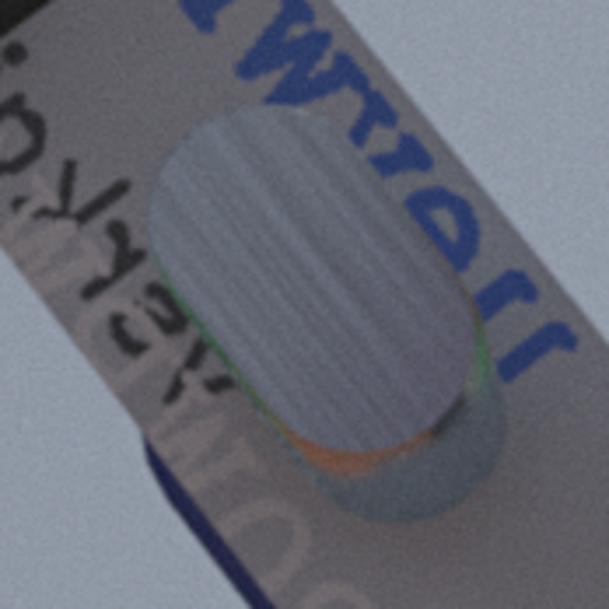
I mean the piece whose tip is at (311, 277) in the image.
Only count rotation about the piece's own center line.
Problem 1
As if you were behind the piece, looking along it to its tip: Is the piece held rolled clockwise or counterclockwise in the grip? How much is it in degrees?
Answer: 13° counterclockwise
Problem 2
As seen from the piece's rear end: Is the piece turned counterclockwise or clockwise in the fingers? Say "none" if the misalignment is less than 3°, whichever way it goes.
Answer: Counterclockwise
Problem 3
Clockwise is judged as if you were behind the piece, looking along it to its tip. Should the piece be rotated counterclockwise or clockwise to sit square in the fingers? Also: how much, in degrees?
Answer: 13° clockwise
